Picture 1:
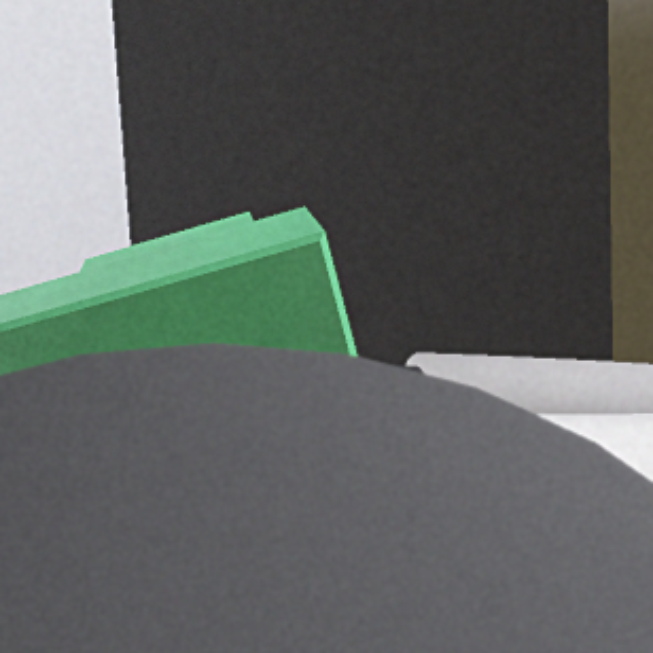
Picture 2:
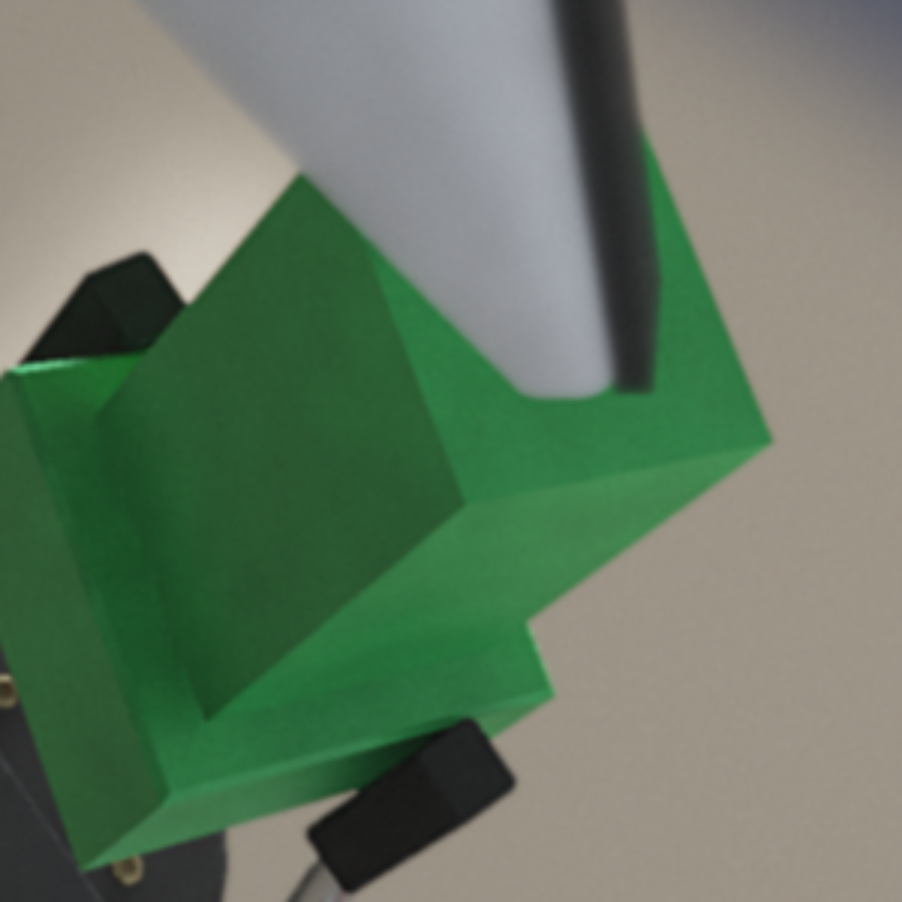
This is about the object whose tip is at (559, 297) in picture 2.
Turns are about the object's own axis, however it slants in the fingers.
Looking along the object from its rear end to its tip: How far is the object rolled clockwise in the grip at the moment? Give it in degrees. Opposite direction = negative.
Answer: -16
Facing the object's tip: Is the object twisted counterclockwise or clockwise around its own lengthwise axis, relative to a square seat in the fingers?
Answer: Clockwise
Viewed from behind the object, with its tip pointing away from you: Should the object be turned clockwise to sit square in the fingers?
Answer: Yes
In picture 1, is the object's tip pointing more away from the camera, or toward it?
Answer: Away
